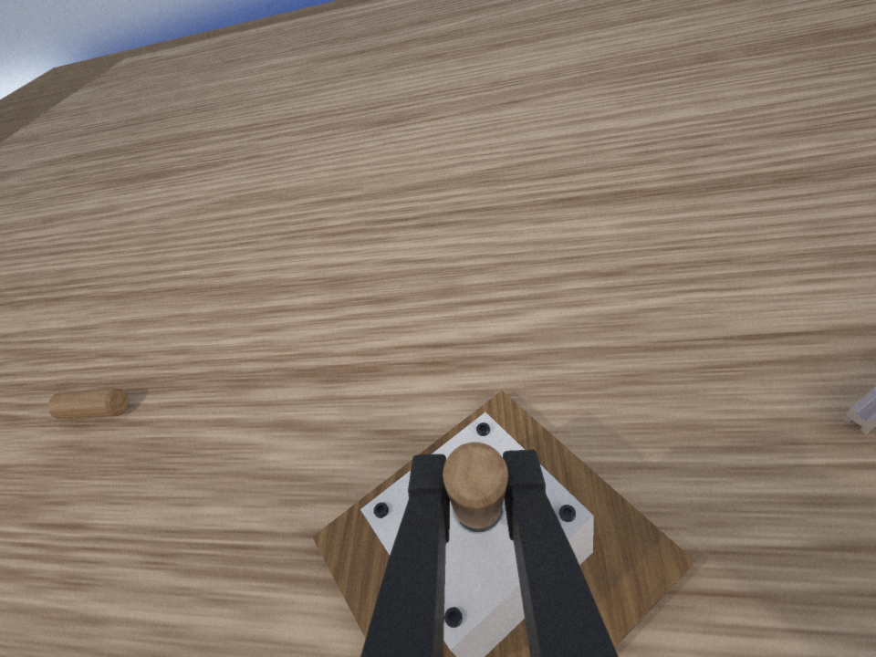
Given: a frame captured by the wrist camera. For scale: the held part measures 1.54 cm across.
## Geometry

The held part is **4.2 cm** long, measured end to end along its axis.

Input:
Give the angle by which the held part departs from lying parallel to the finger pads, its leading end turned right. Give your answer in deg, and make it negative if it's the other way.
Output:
0
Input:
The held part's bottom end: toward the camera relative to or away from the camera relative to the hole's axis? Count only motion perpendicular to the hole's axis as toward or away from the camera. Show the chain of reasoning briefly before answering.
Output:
Leading end at [477, 502], hole at [478, 506]
Gap along the axis ≈ 8.0 mm
Pushed straight in, it lands at [481, 513]
Its miss has a component of 7.2 px toward the camera
Scale that way ≈ 3.01 px/mm
Offset = 7.2 / 3.01 = 2.4 mm
=> toward
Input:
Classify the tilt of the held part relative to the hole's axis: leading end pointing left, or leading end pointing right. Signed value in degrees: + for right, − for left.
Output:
-3
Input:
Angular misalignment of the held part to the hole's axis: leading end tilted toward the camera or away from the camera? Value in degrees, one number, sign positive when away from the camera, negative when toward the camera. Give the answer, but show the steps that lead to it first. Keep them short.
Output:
Leading end at [477, 502]
30 mm back along its center line: [475, 482]
If it were straight, that would be at [459, 455]
The difference has a component of 29.5 px toward the camera
At about 3.49 px/mm, that's 29.5 / 3.49 = 8.5 mm
Its top leans asin(8.5 / 30) = 16° that way, so its leading end points away from the camera
=> 16
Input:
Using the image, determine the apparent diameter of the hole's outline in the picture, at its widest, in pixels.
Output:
49 px
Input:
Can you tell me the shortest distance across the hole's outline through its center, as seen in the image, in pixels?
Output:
47 px
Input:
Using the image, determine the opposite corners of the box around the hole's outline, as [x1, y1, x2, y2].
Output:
[454, 483, 503, 531]
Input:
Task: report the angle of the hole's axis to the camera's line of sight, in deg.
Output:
25°
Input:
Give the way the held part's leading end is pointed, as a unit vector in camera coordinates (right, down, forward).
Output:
[0.08, 0.48, 0.87]
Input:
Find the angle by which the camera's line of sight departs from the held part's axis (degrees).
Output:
9°
